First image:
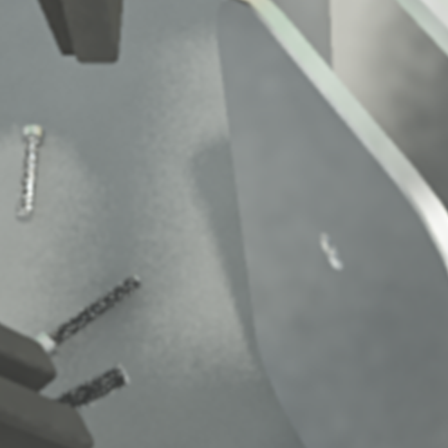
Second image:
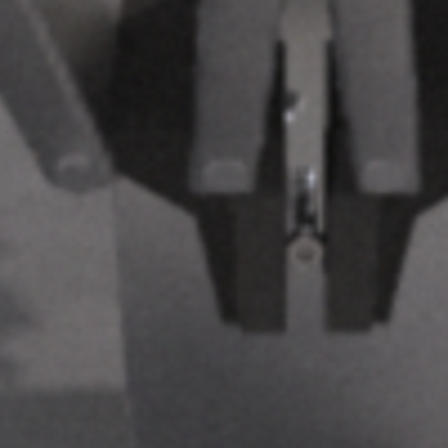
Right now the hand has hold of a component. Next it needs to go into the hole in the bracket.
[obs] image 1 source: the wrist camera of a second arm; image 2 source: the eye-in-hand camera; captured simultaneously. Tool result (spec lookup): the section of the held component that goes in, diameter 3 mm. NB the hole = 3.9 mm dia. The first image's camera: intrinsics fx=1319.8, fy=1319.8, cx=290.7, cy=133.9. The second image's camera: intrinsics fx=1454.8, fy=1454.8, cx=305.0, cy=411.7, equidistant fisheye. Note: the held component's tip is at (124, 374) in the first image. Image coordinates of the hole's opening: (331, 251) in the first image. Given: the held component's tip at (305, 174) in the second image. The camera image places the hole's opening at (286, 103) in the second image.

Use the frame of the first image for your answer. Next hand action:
Move the component 1.7 mm up in the image and 2.8 mm farther from the camera. Then push it straight in.
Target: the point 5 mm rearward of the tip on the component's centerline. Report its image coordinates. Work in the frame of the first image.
(84, 394)
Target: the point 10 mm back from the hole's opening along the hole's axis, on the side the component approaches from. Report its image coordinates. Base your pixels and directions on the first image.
(260, 288)
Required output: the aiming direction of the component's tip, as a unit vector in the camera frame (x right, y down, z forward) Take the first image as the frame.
[0.86, -0.41, 0.29]
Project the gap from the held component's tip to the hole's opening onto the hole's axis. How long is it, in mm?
29.3 mm
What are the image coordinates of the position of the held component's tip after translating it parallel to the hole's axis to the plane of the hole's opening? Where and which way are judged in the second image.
(305, 94)
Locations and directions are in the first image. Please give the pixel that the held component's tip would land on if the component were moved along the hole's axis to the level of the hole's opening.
(343, 260)
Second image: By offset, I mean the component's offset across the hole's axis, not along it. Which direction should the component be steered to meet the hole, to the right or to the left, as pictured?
It should be steered to the left.
